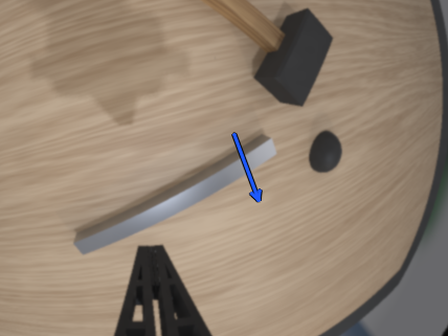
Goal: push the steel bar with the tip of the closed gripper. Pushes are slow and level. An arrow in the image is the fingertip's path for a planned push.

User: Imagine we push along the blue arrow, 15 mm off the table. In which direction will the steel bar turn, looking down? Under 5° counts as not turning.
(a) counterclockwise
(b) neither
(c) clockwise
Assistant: c

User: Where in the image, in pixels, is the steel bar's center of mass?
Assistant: (174, 200)

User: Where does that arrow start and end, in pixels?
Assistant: From (234, 134) to (258, 199)
